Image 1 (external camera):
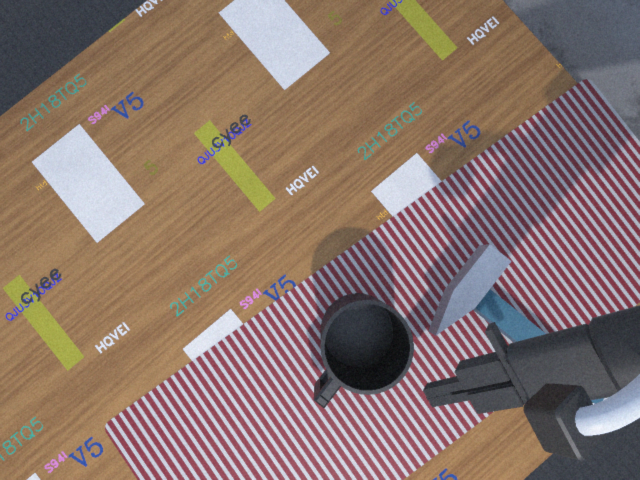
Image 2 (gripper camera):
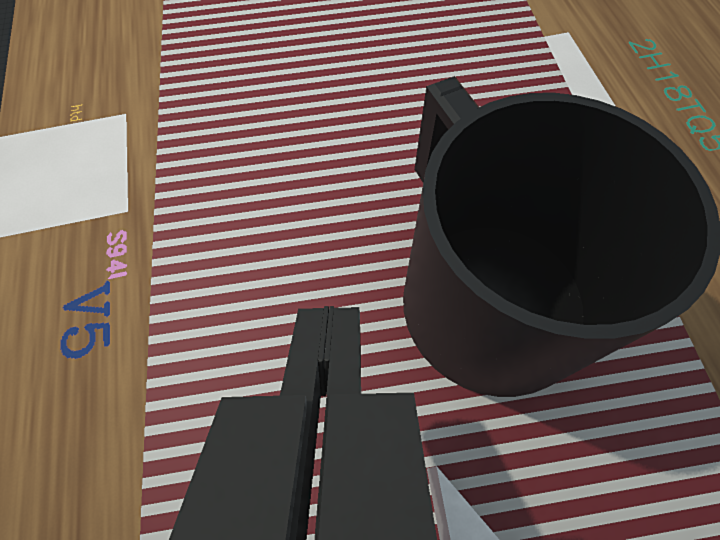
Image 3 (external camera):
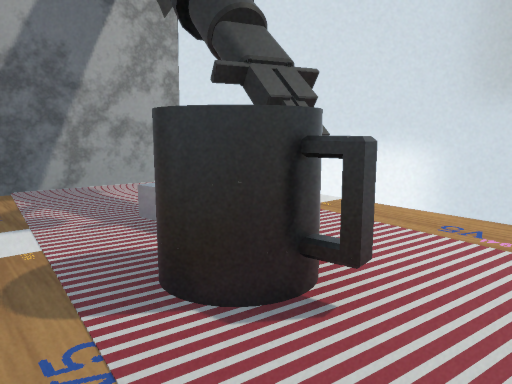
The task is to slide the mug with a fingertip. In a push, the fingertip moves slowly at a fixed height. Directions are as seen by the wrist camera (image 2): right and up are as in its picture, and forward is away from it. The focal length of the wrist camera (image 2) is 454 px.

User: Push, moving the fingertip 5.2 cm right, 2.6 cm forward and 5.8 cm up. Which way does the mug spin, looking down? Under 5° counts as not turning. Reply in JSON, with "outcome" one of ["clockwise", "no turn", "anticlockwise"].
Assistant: {"outcome": "clockwise"}

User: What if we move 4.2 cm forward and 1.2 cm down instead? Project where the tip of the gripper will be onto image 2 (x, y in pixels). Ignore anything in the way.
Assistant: [337, 340]

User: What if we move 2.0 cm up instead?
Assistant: [330, 254]
